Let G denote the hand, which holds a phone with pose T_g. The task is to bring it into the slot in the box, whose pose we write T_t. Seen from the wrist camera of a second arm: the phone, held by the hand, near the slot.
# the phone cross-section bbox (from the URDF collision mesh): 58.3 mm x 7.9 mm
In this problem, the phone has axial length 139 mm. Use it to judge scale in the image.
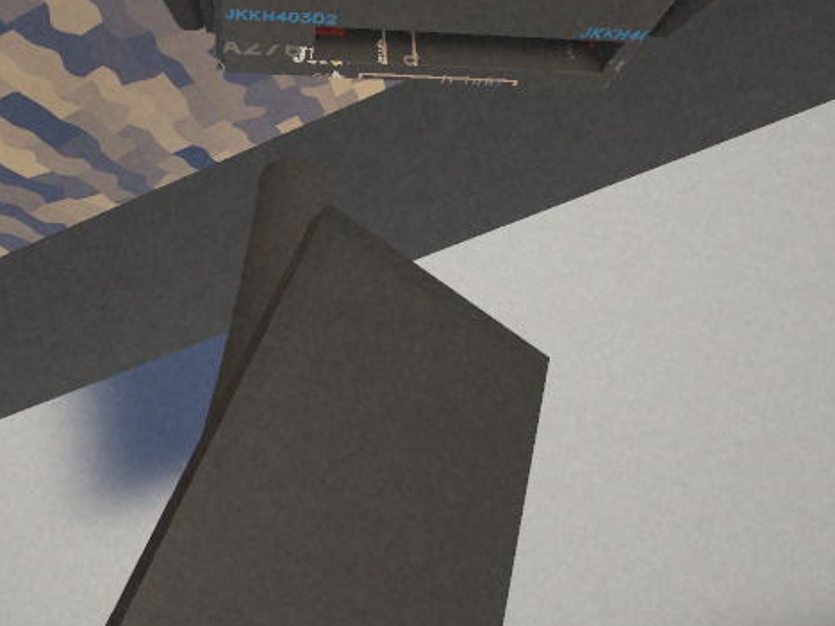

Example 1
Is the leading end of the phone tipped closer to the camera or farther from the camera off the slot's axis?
farther

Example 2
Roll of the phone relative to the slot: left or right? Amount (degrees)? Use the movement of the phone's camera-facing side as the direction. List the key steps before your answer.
Across its leading end, its midline runs from (320, 211) to (536, 362)
Matched to the slot, that would run from (304, 239) to (567, 341)
So it's rolled about 22° right
So: 22° right

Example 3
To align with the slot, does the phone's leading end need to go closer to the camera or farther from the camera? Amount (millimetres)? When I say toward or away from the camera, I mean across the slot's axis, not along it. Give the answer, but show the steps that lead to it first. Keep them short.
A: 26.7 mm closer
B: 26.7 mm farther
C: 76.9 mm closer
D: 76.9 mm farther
Leading end at (431, 288), slot at (464, 51)
Gap along the axis ≈ 39.9 mm
Pushed straight in, it lands at (419, 128)
Its miss has a component of 70.1 px farther from the camera
Scale that way ≈ 2.63 px/mm
Offset = 70.1 / 2.63 = 26.7 mm
So: A

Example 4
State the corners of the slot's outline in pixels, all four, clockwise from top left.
(316, 27), (624, 42), (600, 73), (311, 59)

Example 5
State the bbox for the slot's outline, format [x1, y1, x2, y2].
[311, 27, 624, 73]

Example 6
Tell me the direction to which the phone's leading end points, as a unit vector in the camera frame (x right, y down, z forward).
[0.37, -0.69, 0.62]

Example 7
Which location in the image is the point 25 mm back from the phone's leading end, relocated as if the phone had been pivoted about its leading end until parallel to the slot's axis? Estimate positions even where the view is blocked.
(441, 410)
